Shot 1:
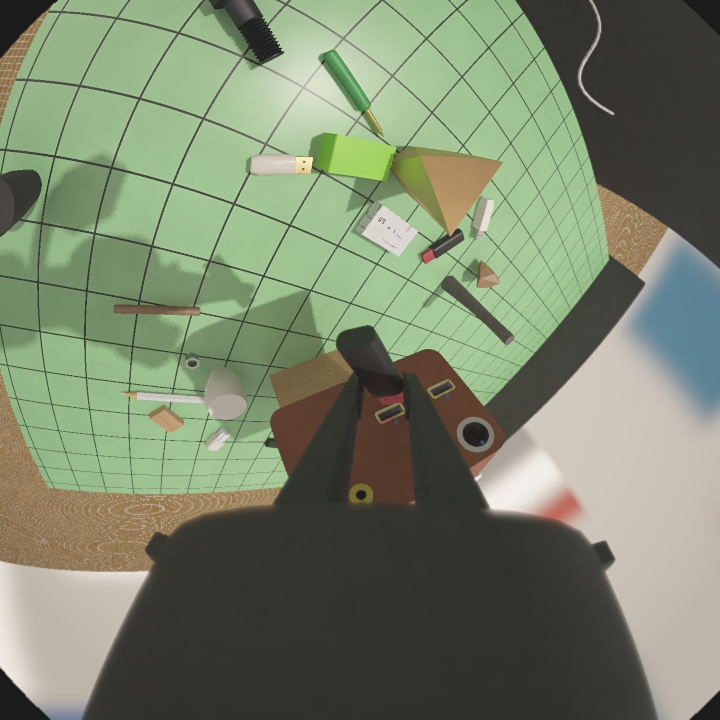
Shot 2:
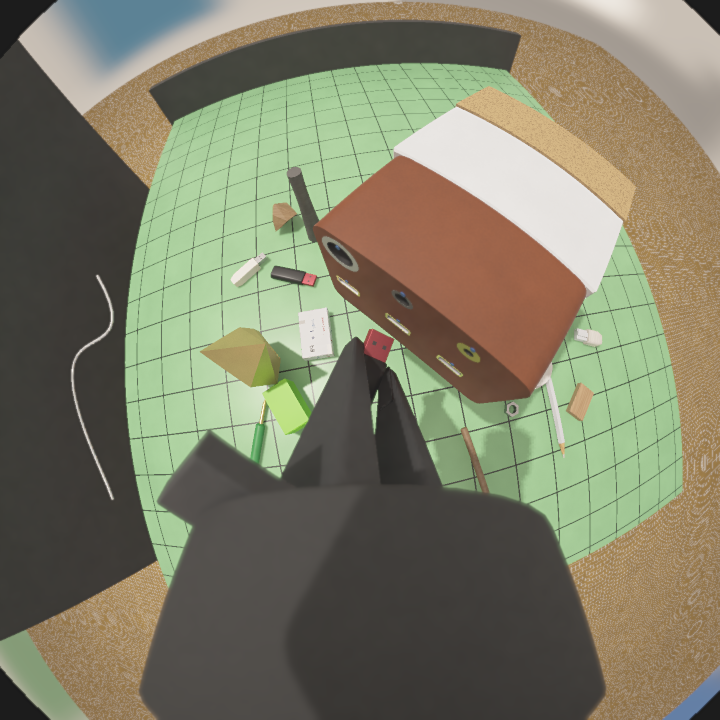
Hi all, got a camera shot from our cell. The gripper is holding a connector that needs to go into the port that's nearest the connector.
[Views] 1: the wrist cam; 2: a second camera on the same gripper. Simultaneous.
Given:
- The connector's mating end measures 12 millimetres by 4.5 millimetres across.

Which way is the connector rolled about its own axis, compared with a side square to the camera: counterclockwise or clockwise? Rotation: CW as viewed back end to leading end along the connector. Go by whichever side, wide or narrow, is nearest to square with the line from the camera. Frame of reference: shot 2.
Clockwise
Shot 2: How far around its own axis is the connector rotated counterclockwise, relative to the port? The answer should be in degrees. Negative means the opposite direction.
-28.5
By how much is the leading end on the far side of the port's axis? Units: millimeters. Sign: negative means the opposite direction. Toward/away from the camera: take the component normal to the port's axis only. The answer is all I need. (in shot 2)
1.9
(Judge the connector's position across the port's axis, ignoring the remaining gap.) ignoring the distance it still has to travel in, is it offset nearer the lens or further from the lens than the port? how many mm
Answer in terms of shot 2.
further from the lens, 1.9 mm
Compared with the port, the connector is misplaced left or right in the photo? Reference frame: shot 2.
Left
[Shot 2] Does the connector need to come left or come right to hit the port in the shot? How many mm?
Right, 2.6 mm
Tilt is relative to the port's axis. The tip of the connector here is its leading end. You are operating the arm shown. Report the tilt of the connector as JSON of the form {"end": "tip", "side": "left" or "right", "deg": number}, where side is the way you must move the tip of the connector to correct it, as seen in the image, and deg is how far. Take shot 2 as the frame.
{"end": "tip", "side": "right", "deg": 19.0}
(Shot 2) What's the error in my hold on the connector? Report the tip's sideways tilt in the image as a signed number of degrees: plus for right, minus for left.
-19.0°
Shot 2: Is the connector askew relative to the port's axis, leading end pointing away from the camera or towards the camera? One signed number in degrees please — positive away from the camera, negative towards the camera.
-0.3
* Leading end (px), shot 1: (394, 399)
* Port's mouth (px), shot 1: (390, 412)
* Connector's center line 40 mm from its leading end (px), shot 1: (364, 352)
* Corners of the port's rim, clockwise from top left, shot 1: (376, 414), (399, 403), (404, 411), (381, 421)
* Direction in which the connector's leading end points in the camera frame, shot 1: [0.34, 0.52, 0.78]
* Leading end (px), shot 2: (381, 333)
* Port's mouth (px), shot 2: (397, 324)
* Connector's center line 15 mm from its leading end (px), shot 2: (370, 364)
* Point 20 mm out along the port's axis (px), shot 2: (369, 357)
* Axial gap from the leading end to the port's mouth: 7.9 mm
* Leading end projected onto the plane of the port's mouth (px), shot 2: (392, 321)
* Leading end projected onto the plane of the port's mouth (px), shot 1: (394, 408)
